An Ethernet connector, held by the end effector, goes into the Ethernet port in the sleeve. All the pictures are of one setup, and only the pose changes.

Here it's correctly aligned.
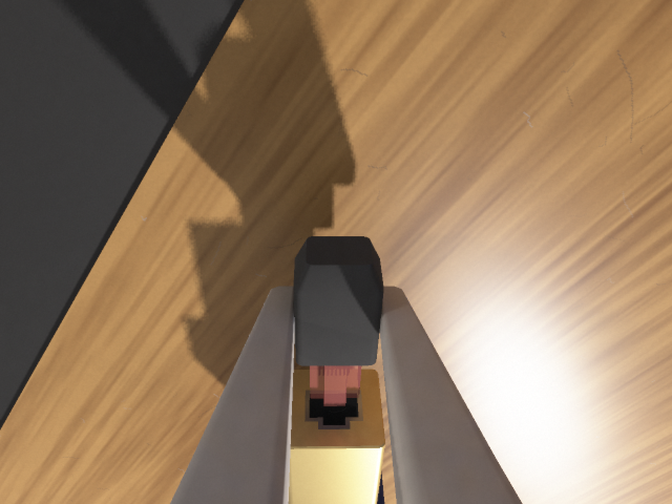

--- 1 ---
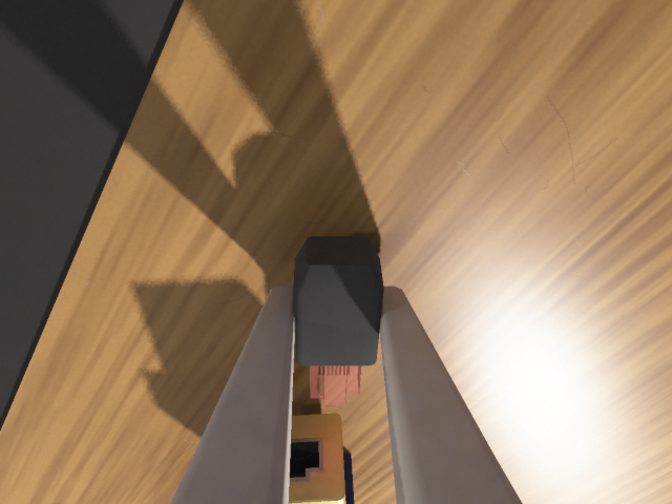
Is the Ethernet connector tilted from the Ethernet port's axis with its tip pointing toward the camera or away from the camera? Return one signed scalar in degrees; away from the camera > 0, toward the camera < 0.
0
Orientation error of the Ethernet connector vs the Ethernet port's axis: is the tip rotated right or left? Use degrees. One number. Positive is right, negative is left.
-3
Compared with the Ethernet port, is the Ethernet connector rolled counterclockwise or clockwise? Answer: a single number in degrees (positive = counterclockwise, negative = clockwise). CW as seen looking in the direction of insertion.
-1
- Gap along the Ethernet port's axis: 14.8 mm

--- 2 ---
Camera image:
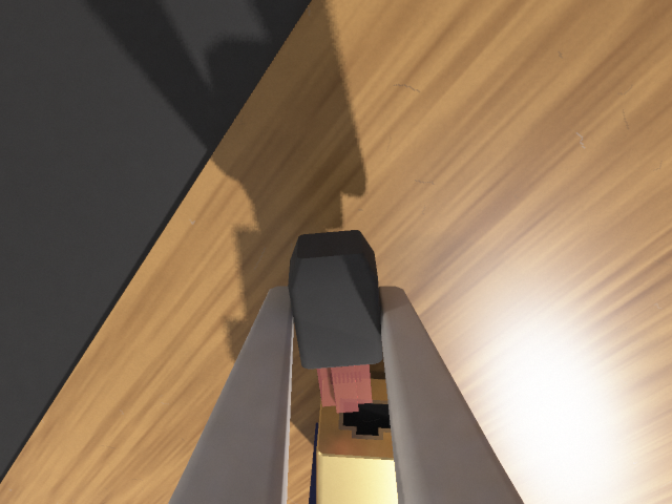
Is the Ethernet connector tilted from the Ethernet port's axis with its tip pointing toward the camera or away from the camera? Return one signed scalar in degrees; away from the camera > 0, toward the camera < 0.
-5
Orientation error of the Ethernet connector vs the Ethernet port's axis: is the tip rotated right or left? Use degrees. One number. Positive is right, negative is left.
7
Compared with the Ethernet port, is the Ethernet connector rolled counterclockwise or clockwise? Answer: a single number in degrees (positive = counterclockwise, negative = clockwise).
4
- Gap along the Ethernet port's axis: 10.2 mm
